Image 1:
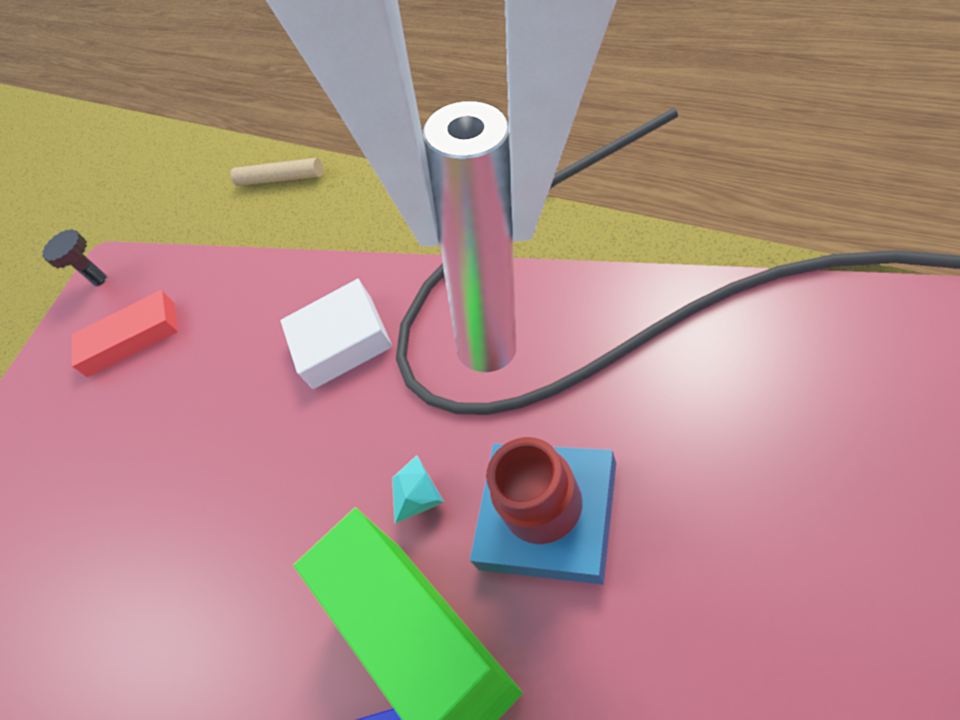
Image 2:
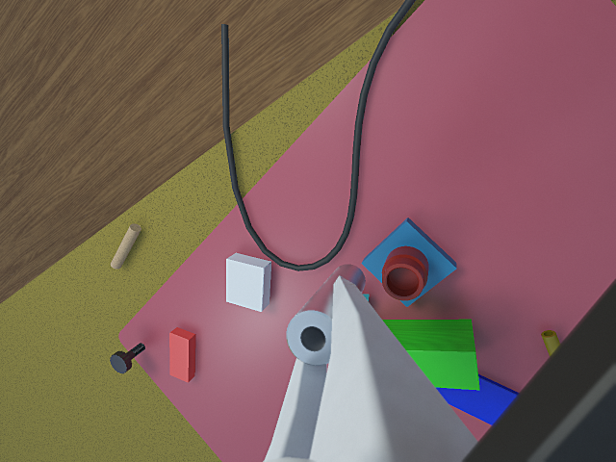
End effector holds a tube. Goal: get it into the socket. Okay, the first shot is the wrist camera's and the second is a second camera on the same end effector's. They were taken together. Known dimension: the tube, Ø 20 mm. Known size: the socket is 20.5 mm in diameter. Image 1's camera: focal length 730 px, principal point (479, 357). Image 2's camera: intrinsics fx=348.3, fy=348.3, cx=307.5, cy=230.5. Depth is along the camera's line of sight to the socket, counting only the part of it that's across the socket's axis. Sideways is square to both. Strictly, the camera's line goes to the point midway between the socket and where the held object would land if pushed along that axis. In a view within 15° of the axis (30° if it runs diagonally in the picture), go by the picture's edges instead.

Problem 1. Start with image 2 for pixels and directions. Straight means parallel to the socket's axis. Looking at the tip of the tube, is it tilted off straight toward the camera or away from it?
Away
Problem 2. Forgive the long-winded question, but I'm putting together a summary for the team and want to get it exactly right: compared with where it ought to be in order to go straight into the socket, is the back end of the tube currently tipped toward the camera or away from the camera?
Toward
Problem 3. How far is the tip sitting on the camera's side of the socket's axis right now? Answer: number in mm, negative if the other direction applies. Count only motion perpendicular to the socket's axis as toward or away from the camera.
3
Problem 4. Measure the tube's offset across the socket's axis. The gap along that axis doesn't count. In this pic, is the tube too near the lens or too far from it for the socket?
Too near
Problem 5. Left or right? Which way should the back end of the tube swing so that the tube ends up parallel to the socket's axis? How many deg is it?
Left, 2°
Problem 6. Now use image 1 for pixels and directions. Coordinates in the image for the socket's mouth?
(523, 471)
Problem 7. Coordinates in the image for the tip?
(486, 347)
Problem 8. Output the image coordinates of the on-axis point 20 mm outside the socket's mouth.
(508, 445)
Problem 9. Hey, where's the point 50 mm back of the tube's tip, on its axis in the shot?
(476, 241)
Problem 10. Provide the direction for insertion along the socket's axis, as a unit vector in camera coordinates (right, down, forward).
[0.28, 0.54, 0.79]
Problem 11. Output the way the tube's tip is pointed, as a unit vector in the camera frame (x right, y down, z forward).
[0.06, 0.57, 0.82]
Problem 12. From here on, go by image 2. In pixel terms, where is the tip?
(348, 280)
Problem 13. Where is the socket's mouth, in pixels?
(402, 282)
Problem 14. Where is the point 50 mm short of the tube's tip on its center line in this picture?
(332, 306)
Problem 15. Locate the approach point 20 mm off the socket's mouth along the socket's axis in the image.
(398, 296)
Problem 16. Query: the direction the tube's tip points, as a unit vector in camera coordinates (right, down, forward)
[0.25, -0.09, 0.96]
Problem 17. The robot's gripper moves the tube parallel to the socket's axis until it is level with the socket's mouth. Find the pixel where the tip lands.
(360, 260)
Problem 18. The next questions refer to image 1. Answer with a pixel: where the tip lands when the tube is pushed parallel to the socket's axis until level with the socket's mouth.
(511, 396)
